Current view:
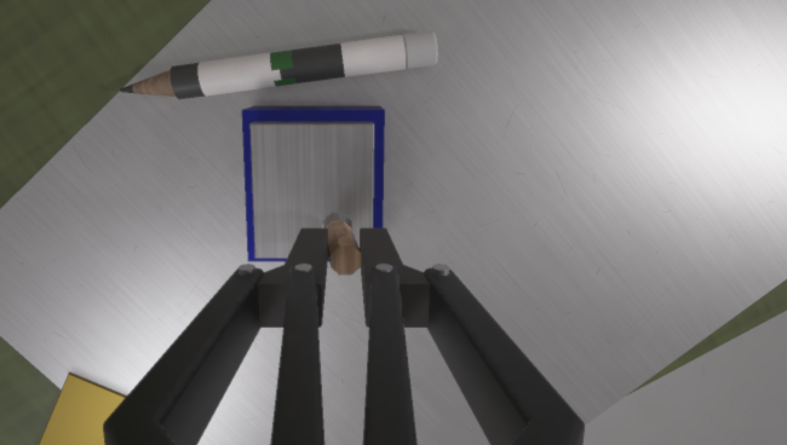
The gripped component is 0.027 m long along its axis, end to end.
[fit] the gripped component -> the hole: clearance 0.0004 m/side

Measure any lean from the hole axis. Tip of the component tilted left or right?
Left
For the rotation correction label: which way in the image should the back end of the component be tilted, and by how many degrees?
Left, 7.3°
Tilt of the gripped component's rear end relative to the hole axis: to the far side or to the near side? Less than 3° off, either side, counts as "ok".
ok
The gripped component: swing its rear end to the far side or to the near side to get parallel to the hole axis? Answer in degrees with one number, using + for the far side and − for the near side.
-1.9
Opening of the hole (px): (337, 226)
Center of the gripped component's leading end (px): (337, 233)
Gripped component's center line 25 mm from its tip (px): (345, 258)
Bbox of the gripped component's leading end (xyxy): [323, 220, 350, 246]
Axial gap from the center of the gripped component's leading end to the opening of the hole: 8.7 mm
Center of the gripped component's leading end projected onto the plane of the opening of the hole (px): (337, 226)
